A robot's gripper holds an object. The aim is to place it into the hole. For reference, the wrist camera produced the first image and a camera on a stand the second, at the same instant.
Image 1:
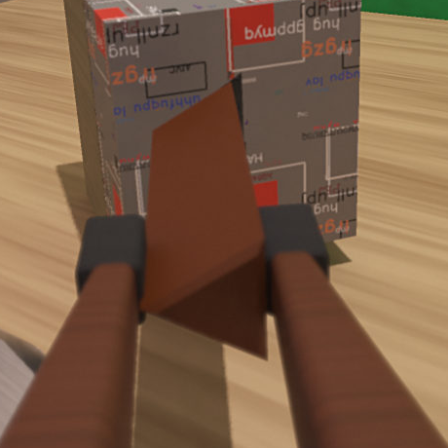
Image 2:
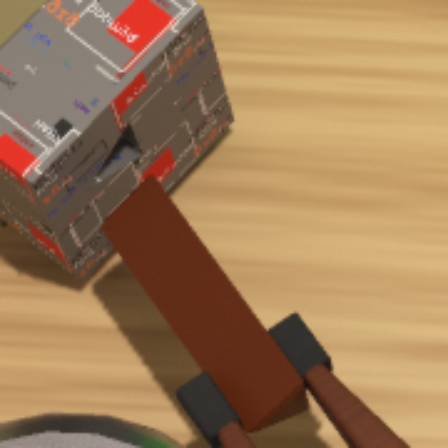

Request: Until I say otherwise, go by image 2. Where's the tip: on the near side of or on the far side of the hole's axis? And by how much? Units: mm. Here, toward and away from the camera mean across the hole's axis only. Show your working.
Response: Image 2: tip at (136, 199), hole at (120, 155)
Image 1: tip at (205, 125), hole at (219, 117)
Let g be the gap along the axis, d the offset away from image 2's camera, and s the offset downward in image 2
s ≈ 6.6 mm
In image 2 it looks 10.6 mm out along the axis: 0.92 g + 0.39 d = 10.6
In image 1 it looks -0.8 mm out along the axis: 0.45 g + 0.81 d - 0.38 s = -0.8
Solving: g = 13.9 mm, d = -5.6 mm
Final answer: near side, 5.6 mm

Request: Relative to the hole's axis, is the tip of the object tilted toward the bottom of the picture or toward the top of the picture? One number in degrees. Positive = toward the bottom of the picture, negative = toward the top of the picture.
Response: -15

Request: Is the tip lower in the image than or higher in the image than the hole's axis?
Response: lower

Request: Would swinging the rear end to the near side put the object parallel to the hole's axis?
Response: no

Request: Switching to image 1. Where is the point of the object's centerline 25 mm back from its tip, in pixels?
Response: (210, 170)

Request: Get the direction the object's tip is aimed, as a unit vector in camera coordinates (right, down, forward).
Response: [-0.04, -0.37, 0.93]

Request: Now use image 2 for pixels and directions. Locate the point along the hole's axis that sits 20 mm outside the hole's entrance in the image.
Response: (174, 197)

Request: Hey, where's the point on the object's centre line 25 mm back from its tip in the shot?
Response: (187, 269)

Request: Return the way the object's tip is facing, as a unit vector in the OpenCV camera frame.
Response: [-0.59, -0.76, 0.26]

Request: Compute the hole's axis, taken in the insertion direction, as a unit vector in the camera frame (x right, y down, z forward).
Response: [-0.78, -0.59, 0.19]

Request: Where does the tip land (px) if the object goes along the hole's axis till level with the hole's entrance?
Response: (98, 169)

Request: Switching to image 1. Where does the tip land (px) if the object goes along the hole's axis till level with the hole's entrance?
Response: (189, 106)
